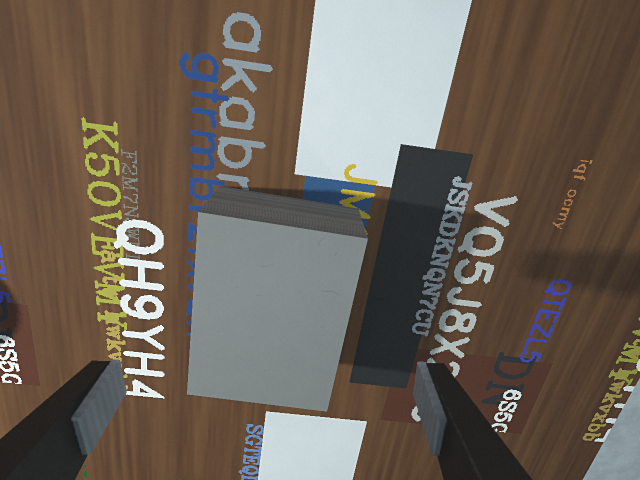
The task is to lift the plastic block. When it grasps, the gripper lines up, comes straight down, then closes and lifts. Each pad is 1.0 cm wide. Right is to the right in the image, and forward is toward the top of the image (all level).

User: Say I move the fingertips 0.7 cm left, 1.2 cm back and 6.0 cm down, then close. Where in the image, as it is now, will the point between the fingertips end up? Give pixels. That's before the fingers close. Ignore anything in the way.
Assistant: (269, 291)

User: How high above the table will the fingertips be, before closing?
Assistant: 2.5 cm

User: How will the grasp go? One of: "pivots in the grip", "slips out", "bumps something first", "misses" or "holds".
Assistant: holds

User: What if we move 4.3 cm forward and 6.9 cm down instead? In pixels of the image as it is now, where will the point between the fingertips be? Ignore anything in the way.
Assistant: (284, 146)

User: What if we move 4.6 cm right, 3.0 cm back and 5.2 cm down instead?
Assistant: (406, 342)
